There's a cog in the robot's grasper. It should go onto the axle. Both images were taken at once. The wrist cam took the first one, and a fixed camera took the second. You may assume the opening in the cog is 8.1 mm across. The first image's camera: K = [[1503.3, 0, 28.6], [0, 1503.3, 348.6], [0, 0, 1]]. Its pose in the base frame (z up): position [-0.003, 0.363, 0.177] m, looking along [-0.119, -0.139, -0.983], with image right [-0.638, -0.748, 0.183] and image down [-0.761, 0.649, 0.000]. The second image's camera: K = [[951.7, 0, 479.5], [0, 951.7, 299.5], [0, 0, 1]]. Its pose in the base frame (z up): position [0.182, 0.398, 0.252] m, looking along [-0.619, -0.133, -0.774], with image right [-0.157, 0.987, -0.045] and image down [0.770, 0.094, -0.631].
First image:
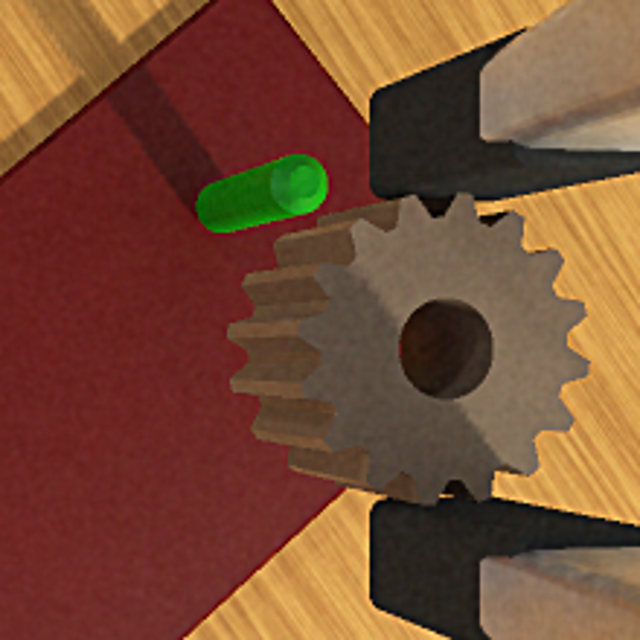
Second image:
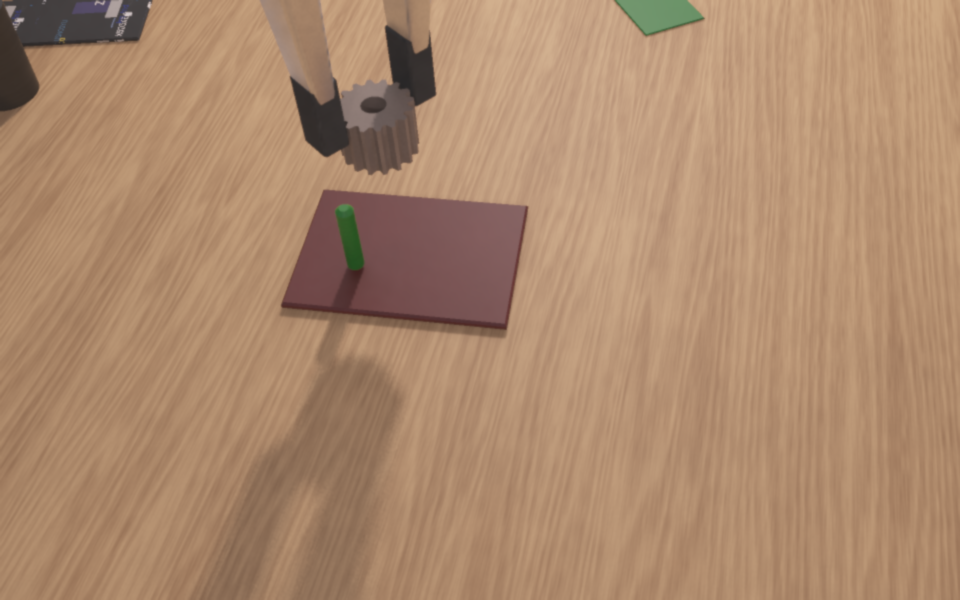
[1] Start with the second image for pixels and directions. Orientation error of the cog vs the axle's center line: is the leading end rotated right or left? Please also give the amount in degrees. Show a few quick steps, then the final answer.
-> Leading end at [380, 148]
10 mm back along its center line: [376, 124]
If it were straight, that would be at [376, 124]
The difference has a component of 0.0 px left
At about 3.21 px/mm, that's 0.0 / 3.21 = 0.0 mm
Its tail end leans asin(0.0 / 10) = 0° that way
Answer: 0°
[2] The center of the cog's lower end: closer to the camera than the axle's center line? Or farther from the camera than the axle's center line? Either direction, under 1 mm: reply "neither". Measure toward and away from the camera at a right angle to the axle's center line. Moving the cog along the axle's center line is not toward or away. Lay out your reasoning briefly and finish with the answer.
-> The second image: leading end at [380, 148], axle at [343, 207]
The first image: leading end at [357, 348], axle at [304, 182]
Let g be the gap along the axis, d the offset away from the second image's camera, and s the offset to the right in the second image
s ≈ 15.3 mm
In the second image it looks 16.1 mm out along the axis: 0.72 g + 0.7 d - 0.02 s = 16.1
In the first image it looks 15.9 mm across the axis (down is positive): 0.71 d + 0.7 s = 15.9
Solving: g = 15.7 mm, d = 7.3 mm
Answer: farther
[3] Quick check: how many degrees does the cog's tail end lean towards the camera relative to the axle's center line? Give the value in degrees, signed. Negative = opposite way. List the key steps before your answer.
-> If it were straight, the cog would be seen about 49° from end-on
It's seen about 49° from end-on
Its tail end leans 49 - 49 = 0°
Answer: 0
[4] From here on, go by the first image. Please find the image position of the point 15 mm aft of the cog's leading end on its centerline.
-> [431, 348]
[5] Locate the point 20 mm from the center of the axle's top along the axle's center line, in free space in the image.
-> [386, 157]
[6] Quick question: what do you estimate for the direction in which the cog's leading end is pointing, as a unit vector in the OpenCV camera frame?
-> [-0.18, 0.00, 0.98]
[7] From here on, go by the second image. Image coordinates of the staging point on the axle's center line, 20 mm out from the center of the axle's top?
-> [333, 162]
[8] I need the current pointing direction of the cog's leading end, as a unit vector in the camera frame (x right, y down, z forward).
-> [0.04, 0.63, 0.77]
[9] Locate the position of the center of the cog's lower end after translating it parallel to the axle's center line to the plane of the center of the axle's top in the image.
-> [386, 184]
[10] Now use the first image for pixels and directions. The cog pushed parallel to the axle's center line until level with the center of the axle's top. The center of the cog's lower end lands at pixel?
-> [295, 348]
